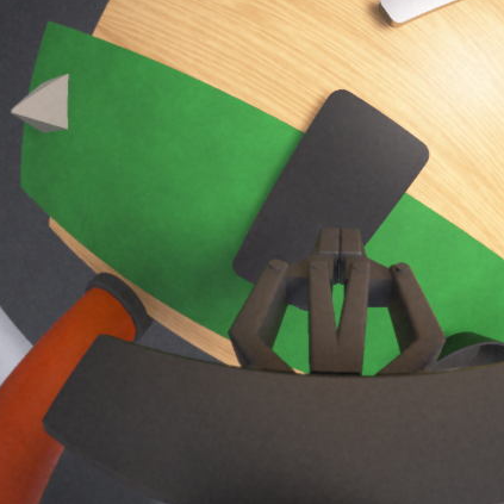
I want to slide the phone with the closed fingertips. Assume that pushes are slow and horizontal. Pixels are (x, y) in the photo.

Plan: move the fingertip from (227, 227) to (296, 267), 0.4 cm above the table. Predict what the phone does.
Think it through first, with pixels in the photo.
In the photo, it goes mostly right.
The center of mass is at (321, 213).
The push's line passes below the center of mass.
Pushing right, below the center of mass, turns it counterclockwise.
Answer: It slides, and turns counterclockwise by about 30° (seen from above).
